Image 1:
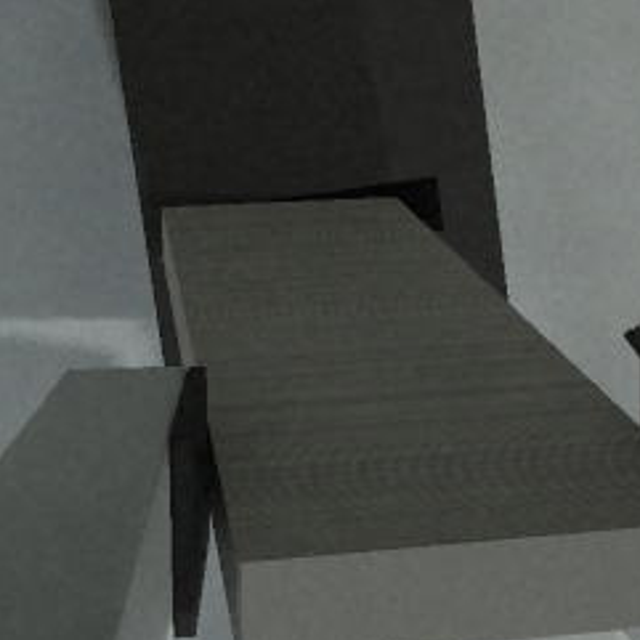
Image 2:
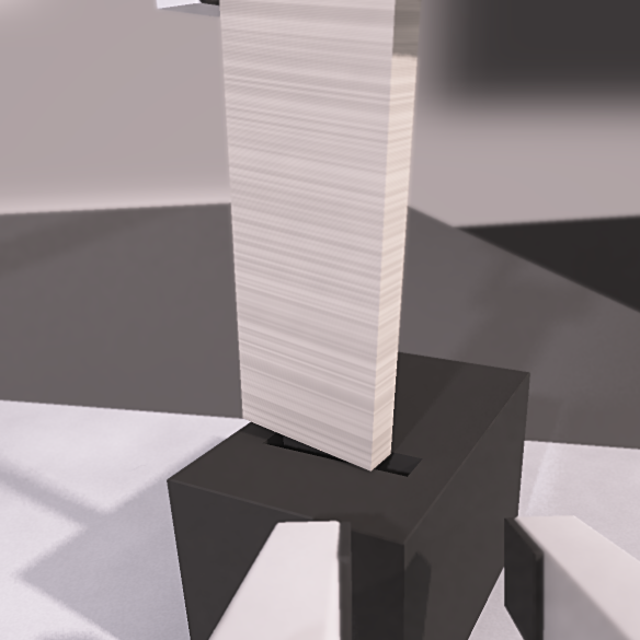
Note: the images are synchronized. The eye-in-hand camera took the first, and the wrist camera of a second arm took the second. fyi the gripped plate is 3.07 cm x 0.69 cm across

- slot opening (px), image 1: (324, 220)
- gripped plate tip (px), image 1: (280, 227)
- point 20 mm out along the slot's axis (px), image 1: (335, 248)
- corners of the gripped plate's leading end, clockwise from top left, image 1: (161, 207), (395, 196), (395, 247), (163, 259)
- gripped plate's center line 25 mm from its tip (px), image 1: (310, 277)
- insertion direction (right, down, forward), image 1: [-0.07, -0.09, 0.99]
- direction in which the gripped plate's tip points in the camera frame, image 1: [-0.17, -0.15, 0.97]
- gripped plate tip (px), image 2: (314, 436)
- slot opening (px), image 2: (340, 450)
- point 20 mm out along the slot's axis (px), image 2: (337, 353)
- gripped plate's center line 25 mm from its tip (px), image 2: (314, 318)
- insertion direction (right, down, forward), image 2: [0.01, 0.92, 0.40]
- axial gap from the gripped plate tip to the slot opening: 1.8 mm
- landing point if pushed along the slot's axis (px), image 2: (314, 444)
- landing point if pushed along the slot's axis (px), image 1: (280, 225)
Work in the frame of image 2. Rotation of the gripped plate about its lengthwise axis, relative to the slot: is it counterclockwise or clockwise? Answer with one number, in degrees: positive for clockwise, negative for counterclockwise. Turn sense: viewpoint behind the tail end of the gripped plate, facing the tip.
7
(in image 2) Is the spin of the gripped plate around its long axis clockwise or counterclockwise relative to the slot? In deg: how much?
clockwise, 7 deg
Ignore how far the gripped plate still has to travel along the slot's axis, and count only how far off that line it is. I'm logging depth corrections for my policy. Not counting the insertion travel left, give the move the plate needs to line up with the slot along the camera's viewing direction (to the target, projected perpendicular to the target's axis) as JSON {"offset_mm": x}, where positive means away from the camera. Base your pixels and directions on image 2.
{"offset_mm": -3.1}
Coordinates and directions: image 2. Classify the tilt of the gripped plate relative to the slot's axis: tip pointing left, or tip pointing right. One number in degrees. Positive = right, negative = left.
-3
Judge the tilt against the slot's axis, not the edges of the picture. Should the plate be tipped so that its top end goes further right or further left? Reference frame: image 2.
left
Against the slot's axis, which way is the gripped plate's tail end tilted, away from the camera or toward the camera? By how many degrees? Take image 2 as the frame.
toward, 6 deg
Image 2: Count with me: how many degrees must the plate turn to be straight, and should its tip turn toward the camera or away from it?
6 degrees, toward the camera.
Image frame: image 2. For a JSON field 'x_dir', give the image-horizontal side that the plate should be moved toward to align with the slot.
right
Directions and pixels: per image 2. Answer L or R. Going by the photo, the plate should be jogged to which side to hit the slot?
R
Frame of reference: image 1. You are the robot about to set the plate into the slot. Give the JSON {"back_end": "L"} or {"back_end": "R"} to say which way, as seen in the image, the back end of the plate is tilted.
{"back_end": "R"}
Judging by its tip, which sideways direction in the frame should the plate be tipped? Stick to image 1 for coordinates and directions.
Right
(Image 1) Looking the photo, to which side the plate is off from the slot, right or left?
Left
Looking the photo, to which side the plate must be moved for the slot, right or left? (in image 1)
Right
